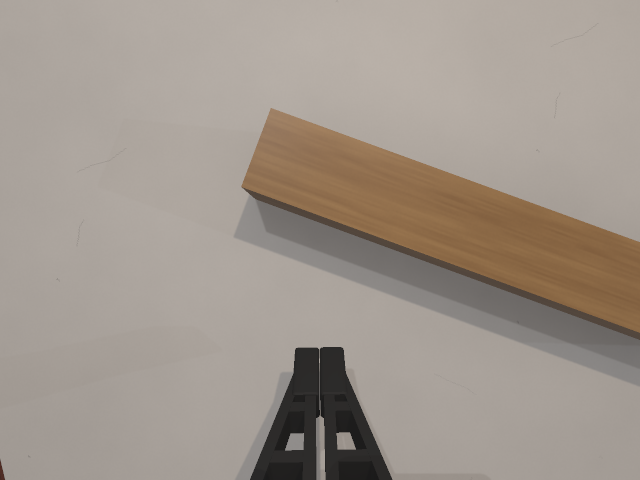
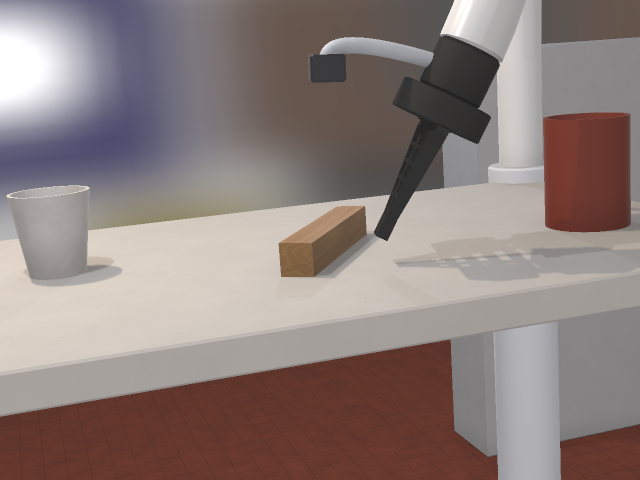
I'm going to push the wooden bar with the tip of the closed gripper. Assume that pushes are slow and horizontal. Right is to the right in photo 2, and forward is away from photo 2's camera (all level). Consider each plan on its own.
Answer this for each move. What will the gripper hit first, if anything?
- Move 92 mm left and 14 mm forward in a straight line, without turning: The wooden bar
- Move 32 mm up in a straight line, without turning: Nothing
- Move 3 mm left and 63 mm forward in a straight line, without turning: Nothing
